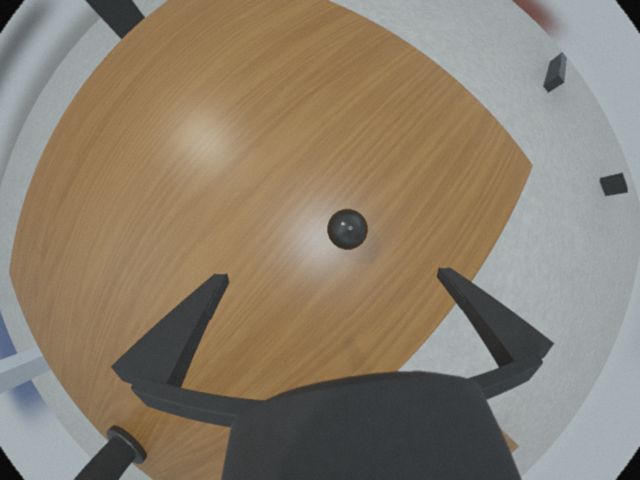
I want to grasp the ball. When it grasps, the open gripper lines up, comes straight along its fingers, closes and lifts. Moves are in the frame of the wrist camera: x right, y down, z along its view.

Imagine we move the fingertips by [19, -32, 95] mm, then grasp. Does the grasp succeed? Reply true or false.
true

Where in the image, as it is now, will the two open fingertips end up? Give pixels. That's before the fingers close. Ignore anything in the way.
[289, 225] and [407, 223]

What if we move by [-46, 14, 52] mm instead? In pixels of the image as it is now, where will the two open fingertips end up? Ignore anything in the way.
[200, 282] and [342, 283]

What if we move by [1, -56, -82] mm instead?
[121, 80] and [551, 99]
